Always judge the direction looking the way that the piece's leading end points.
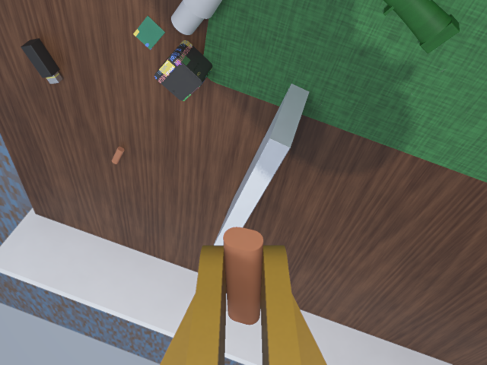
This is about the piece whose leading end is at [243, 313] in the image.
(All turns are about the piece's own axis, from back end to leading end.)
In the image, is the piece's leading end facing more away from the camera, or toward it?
Away
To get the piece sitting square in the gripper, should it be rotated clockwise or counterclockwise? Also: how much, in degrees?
17.3° counterclockwise
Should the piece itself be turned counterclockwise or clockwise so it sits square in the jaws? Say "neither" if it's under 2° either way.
Counterclockwise
